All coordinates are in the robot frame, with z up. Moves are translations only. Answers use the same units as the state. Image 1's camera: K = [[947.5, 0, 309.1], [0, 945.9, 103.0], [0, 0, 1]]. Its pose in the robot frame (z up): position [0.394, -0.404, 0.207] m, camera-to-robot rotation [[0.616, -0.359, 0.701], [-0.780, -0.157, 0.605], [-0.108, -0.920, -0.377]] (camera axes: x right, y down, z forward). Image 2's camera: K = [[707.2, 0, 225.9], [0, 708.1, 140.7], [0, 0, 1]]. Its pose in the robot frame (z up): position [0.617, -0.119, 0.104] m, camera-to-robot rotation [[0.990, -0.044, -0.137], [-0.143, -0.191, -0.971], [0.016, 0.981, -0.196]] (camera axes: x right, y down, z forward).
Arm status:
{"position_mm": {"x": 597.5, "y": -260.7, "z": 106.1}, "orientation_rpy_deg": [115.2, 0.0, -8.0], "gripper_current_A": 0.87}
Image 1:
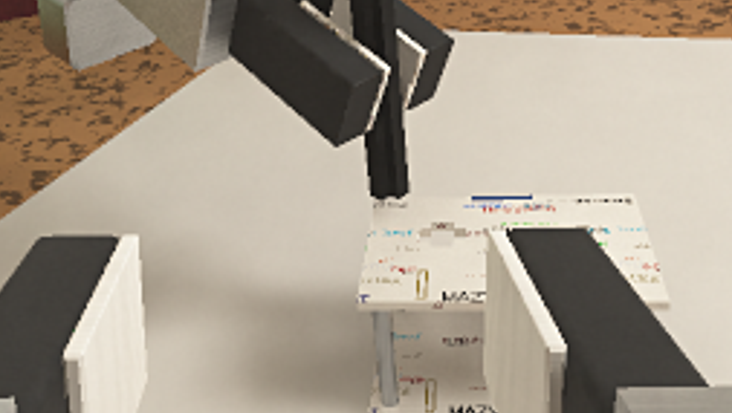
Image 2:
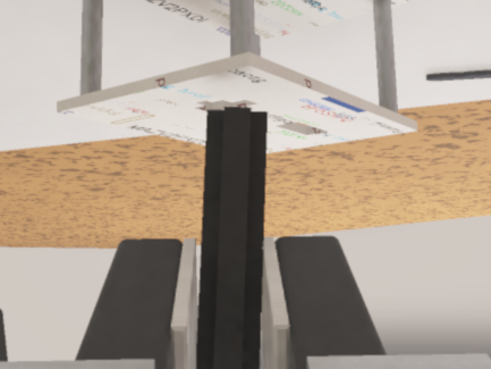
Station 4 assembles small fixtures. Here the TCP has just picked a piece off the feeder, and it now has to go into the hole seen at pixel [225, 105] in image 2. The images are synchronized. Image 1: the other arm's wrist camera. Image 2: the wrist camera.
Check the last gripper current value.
0.87 A
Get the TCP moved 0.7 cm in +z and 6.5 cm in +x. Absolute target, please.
{"x": 662.5, "y": -260.7, "z": 113.1}
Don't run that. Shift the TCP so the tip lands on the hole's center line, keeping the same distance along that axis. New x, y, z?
{"x": 592.2, "y": -281.8, "z": 106.1}
